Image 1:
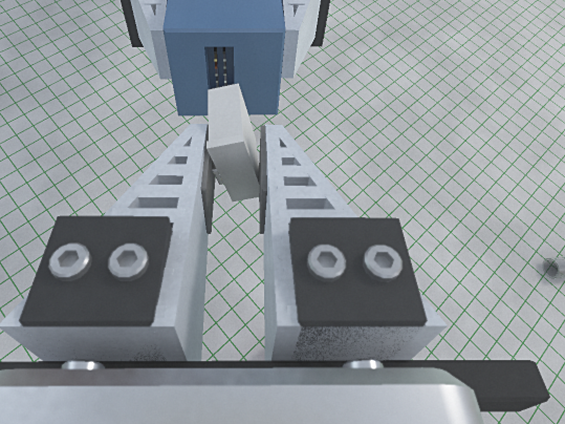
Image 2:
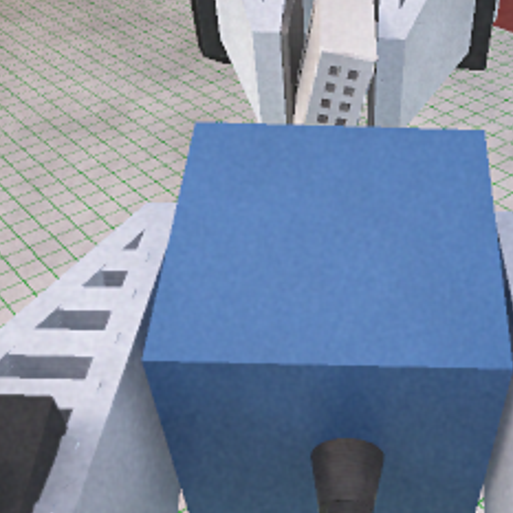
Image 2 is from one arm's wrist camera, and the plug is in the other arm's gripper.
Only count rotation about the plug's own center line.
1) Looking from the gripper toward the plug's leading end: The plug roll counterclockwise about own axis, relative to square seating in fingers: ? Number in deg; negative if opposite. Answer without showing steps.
13
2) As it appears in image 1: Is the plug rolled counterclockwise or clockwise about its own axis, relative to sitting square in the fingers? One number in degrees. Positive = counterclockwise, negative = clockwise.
13
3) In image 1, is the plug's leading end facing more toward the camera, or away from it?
Away
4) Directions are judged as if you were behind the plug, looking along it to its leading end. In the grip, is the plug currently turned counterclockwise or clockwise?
Counterclockwise
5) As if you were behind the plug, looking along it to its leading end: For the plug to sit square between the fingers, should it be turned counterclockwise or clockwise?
Clockwise
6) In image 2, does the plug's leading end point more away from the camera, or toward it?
Toward
